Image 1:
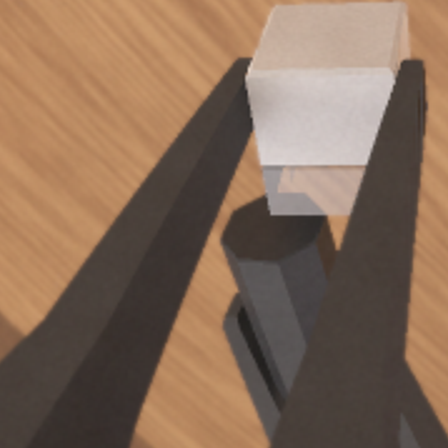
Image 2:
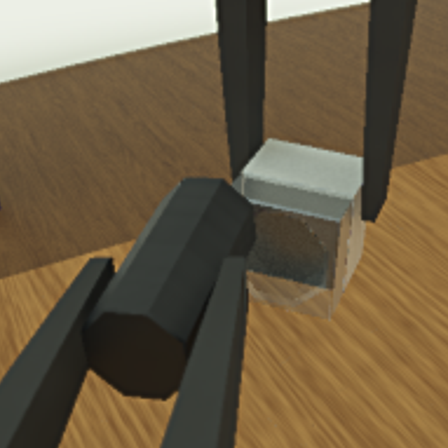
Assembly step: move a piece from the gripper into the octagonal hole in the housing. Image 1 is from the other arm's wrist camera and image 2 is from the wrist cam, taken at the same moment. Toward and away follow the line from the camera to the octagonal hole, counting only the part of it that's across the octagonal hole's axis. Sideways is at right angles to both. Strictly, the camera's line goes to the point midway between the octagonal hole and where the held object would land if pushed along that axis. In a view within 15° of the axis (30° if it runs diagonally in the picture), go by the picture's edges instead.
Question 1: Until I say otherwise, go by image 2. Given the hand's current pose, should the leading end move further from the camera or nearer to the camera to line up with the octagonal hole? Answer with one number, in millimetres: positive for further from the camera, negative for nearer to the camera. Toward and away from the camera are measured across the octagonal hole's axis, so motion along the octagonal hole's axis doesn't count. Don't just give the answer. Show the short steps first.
Image 2: leading end at (209, 217), octagonal hole at (277, 259)
Image 1: leading end at (272, 225), octagonal hole at (347, 175)
Let g be the gap along the axis, d the offset away from image 2's camera, and s the offset to the right in image 2
s ≈ -12.9 mm
In image 2 it looks 0.1 mm out along the axis: 0.58 g + 0.81 d + 0.05 s = 0.1
In image 1 it looks 5.8 mm out along the axis: 0.81 g - 0.56 d - 0.15 s = 5.8
Solving: g = 3.6 mm, d = -1.7 mm
=> 1.7

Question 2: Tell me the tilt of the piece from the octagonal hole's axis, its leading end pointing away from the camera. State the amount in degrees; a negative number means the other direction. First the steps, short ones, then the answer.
If it were straight, the piece would be seen about 36° from end-on
It's seen about 36° from end-on
Its back end leans 36 - 36 = 0°
=> 0
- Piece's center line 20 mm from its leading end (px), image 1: (303, 318)
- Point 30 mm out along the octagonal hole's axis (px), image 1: (368, 320)
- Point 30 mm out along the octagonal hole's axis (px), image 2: (212, 363)
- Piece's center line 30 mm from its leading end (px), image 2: (148, 331)
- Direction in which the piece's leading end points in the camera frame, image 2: [0.13, -0.56, 0.82]
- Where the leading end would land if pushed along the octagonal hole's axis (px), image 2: (217, 207)
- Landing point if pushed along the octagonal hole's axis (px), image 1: (268, 205)

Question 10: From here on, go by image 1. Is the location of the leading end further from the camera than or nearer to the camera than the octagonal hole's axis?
Nearer

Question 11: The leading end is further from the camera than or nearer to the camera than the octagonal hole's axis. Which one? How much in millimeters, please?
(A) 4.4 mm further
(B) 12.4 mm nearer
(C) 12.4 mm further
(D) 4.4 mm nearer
D

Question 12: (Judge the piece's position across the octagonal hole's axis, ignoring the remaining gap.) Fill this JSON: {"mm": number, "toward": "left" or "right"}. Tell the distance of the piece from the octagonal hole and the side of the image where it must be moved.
{"mm": 12.2, "toward": "right"}
